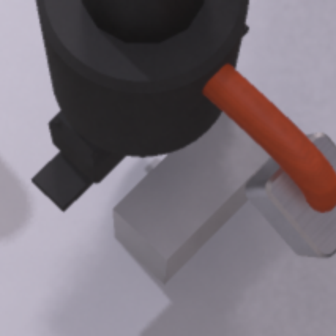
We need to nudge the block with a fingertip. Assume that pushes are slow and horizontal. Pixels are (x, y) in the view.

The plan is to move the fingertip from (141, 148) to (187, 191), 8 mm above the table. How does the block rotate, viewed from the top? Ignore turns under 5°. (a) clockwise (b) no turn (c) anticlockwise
b
